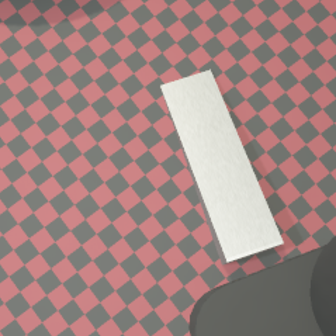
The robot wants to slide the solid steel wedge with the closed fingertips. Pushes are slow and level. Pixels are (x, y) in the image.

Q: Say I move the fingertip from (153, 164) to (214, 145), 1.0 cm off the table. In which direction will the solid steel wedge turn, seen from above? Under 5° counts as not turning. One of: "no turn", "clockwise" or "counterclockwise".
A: clockwise
